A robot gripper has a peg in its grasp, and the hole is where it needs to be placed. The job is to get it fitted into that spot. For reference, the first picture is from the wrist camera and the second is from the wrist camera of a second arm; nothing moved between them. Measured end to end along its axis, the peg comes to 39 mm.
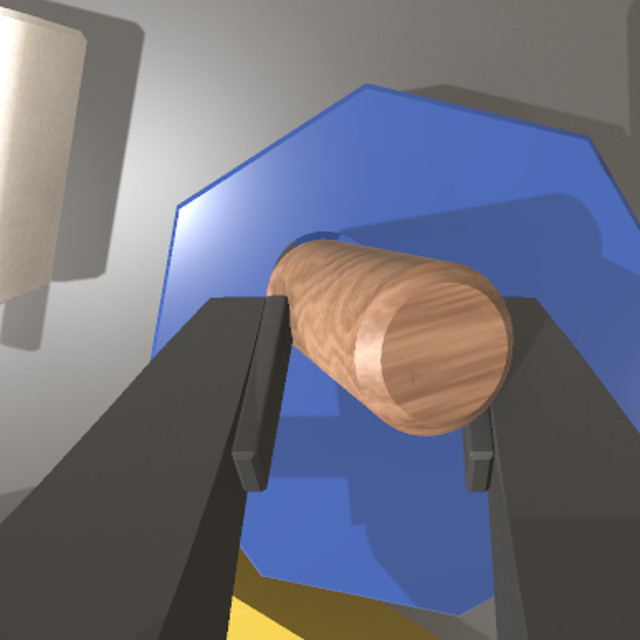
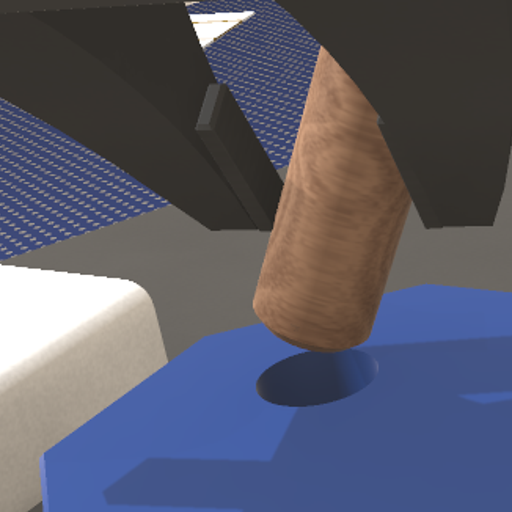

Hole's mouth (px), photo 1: [325, 284]
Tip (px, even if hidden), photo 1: [319, 293]
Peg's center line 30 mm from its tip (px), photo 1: [405, 333]
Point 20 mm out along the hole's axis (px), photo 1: [303, 321]
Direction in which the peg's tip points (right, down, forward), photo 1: [-0.41, -0.07, 0.91]
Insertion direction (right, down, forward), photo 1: [0.00, -0.17, 0.99]
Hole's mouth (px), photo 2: [317, 376]
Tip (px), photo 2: [309, 327]
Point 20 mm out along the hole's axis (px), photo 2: [289, 234]
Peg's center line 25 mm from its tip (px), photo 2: [360, 150]
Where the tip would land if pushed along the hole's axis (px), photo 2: [318, 375]
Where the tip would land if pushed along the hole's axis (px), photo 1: [326, 282]
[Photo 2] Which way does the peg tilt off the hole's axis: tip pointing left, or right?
Left
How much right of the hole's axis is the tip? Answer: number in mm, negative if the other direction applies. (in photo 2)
0.2
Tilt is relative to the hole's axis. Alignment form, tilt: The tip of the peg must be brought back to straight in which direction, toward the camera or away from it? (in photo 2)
The tip must be brought back 6° toward the camera.
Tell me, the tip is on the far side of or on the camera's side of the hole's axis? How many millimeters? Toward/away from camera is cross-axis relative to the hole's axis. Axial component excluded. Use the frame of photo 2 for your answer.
Far side, 0.2 mm
